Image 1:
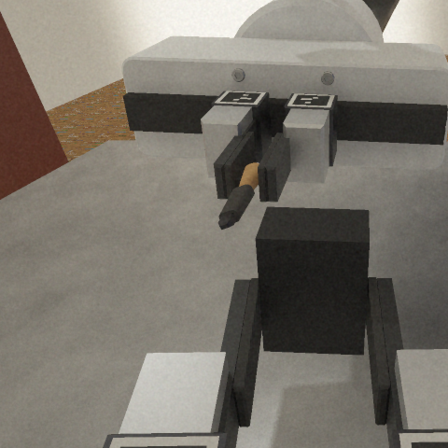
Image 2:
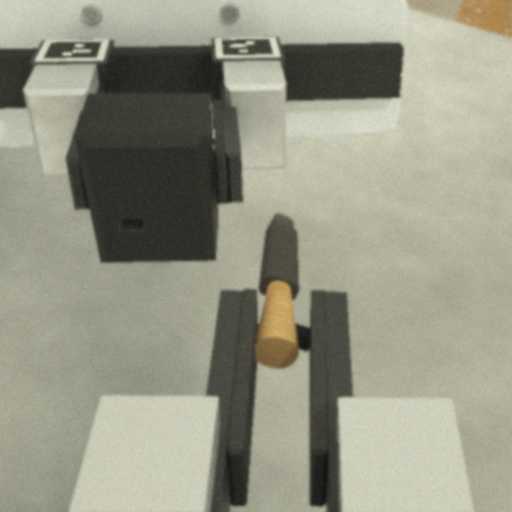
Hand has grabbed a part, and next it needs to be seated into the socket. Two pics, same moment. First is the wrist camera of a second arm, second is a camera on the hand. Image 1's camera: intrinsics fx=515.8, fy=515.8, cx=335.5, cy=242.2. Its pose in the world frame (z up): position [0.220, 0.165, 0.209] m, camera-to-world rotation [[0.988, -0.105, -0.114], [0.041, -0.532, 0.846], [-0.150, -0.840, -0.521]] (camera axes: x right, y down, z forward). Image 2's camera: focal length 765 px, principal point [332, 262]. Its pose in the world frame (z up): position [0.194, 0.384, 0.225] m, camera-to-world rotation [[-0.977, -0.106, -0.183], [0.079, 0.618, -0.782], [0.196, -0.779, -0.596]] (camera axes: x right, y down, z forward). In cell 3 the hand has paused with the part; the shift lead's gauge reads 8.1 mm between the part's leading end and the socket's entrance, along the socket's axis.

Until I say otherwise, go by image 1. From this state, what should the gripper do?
Swing the part's back end 2° left and 3° away from the camera, pivoting on its tip. Twist it 23° counterclockwise, as seen from its back end. Move the part 28.7 mm right. Then guide it straight in.
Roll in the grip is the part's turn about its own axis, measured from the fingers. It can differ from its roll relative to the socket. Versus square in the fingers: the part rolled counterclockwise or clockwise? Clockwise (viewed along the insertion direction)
clockwise
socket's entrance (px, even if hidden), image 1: [334, 274]
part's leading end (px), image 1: [224, 227]
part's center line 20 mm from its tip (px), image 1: [244, 191]
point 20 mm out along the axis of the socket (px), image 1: [337, 234]
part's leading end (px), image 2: [282, 216]
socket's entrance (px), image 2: [131, 225]
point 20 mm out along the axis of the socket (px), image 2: [116, 299]
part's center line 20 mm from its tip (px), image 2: [278, 291]
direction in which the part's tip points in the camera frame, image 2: [-0.02, -0.62, 0.78]
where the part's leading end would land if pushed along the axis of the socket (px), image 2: [281, 189]
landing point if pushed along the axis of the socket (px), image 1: [215, 243]
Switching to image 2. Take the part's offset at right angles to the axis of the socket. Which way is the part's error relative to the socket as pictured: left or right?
Right
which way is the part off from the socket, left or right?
right
